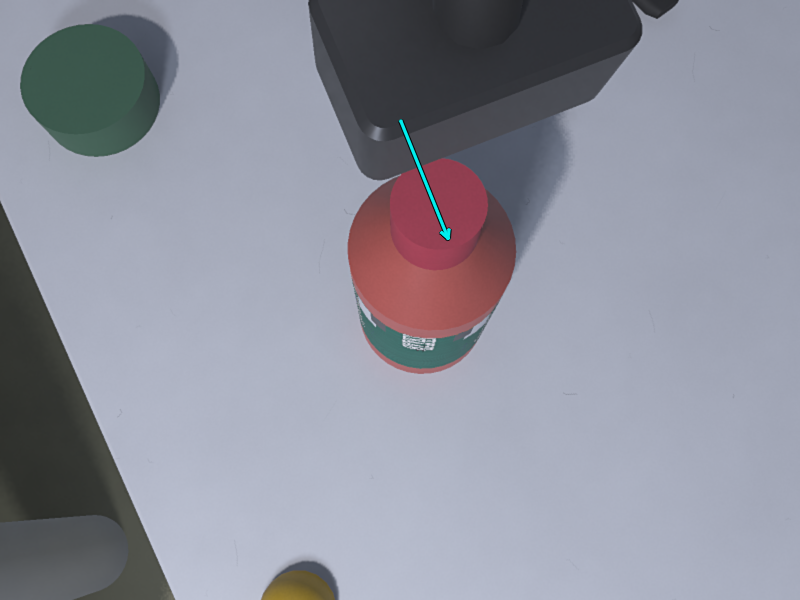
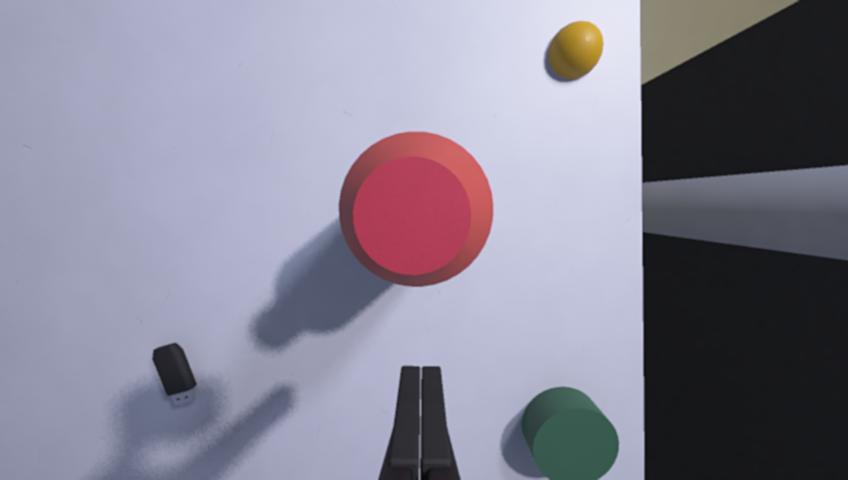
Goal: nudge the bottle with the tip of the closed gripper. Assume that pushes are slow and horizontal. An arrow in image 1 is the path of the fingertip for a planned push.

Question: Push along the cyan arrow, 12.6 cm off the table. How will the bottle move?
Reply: It starts to tip over.
